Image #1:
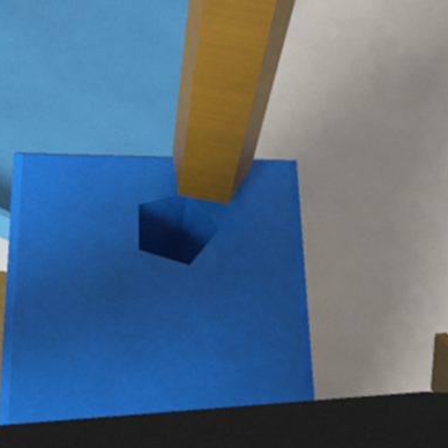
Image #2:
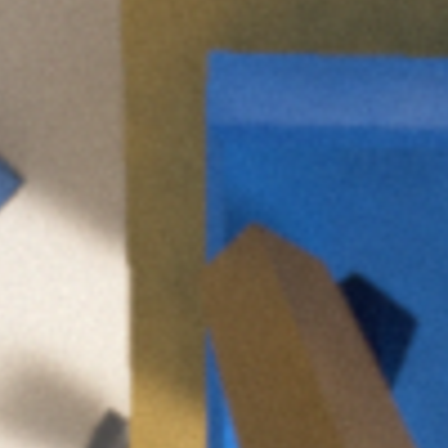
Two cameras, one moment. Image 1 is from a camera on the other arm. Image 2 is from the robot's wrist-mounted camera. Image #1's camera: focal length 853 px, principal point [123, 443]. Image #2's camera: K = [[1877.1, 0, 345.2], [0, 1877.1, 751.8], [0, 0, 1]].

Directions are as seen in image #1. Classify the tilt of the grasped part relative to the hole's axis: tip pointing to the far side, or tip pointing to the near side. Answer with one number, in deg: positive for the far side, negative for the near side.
4
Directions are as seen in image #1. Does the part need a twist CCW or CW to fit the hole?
It needs a 7° twist CW.
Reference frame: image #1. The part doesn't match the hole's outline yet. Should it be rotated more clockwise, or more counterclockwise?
It should be rotated more clockwise.
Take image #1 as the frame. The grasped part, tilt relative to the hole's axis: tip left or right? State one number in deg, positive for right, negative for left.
1
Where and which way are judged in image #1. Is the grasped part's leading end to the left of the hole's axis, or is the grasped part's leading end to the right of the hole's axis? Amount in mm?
right, 3.6 mm
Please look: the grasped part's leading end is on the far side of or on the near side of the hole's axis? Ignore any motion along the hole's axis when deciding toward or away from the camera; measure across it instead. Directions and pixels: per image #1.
far side
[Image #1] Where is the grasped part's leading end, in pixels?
[209, 169]
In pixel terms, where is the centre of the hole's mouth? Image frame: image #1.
[174, 227]
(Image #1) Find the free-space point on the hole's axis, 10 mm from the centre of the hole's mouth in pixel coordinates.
[181, 186]
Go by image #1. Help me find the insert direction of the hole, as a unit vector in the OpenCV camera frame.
[-0.03, 0.34, 0.94]
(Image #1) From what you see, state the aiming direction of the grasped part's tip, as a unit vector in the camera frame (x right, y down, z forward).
[-0.01, 0.27, 0.96]
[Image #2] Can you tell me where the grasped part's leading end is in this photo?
[261, 289]
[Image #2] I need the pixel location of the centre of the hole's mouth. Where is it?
[353, 339]
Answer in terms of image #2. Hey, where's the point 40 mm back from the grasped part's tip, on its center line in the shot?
[311, 427]
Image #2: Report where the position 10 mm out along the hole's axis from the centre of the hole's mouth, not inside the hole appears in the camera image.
[360, 368]
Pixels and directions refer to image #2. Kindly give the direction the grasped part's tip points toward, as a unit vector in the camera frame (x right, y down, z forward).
[-0.13, -0.47, 0.87]
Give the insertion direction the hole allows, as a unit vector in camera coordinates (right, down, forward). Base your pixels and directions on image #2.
[-0.06, -0.46, 0.89]
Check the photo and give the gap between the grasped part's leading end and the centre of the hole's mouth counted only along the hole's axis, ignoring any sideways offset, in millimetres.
2.1 mm
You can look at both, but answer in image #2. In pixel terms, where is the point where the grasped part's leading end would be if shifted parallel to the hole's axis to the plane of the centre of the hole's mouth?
[260, 284]
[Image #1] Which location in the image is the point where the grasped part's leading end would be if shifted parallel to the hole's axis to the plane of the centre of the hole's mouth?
[207, 178]
